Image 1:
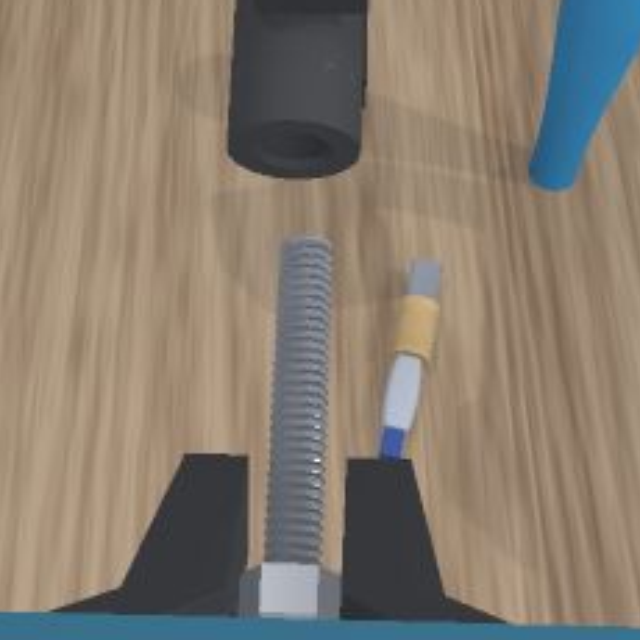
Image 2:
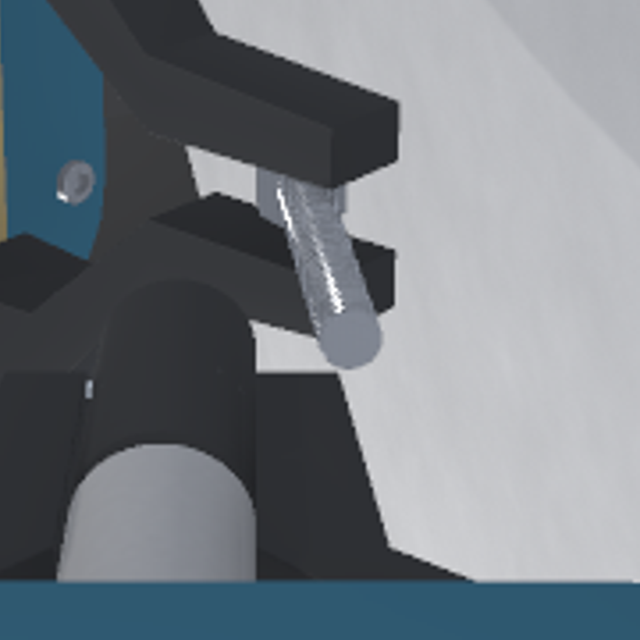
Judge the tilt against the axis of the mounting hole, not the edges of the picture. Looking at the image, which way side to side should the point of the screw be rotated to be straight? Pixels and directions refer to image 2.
Left

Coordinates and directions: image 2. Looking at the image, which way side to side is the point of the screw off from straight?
Right

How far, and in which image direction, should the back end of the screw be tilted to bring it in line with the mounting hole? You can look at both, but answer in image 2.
5° to the right

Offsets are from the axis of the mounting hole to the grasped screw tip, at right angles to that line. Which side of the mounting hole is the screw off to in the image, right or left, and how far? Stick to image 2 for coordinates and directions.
Right, 13 mm

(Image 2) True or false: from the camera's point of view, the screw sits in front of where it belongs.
False

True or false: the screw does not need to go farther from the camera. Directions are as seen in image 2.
True

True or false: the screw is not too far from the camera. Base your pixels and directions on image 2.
False
